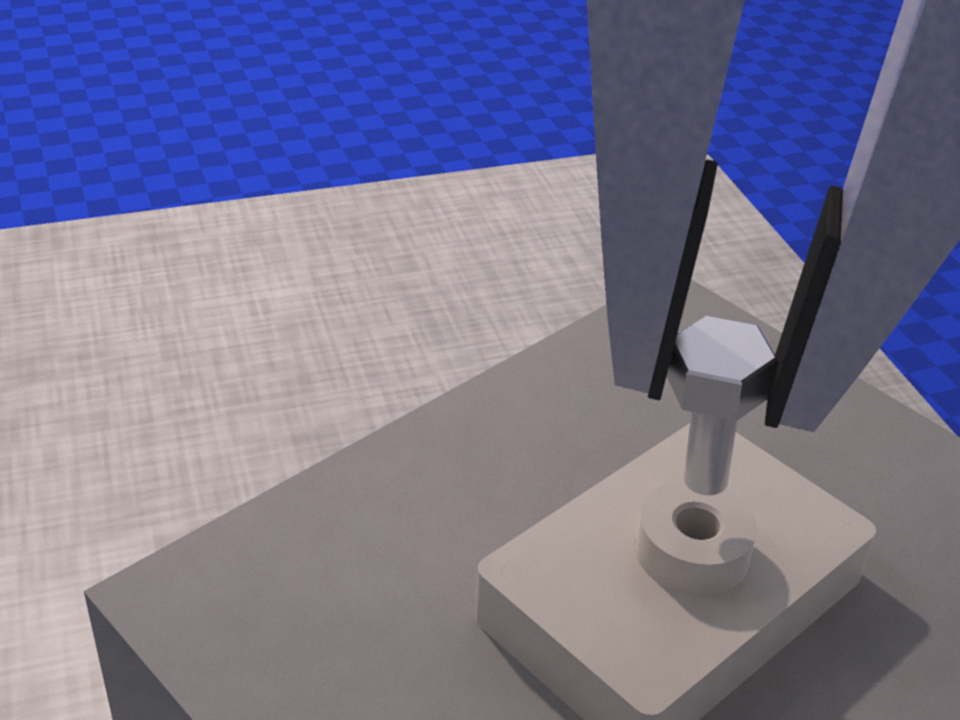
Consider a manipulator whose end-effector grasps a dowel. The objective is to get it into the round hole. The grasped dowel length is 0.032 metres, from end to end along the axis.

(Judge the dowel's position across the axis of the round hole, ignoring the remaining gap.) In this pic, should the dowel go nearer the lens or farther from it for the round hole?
Nearer
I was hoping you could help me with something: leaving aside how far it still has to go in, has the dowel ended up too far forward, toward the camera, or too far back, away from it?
back
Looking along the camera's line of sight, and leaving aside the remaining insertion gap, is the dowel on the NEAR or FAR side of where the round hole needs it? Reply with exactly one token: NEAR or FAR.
FAR
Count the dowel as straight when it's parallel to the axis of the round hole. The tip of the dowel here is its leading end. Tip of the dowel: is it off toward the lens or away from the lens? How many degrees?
Away from the lens, 3°
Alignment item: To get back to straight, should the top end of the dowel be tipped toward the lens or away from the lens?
The top end should be tipped 3° away from the lens.
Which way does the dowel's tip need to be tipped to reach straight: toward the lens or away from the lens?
Toward the lens, by 3°.
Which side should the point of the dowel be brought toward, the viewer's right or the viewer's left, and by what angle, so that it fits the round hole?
The viewer's left, 3°
